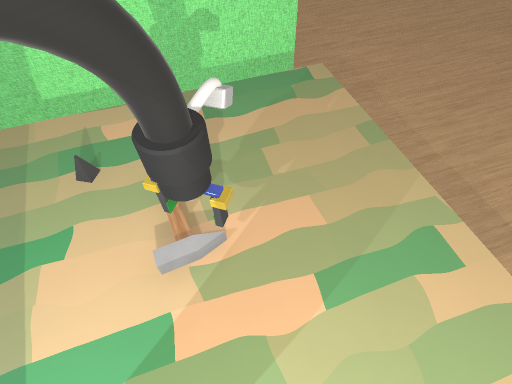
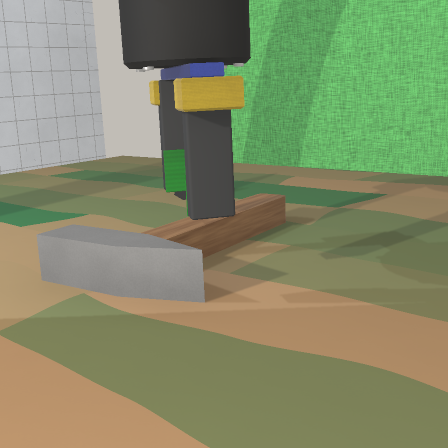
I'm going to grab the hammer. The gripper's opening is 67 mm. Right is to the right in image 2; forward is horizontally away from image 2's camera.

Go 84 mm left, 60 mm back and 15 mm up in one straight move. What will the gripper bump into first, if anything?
Nothing
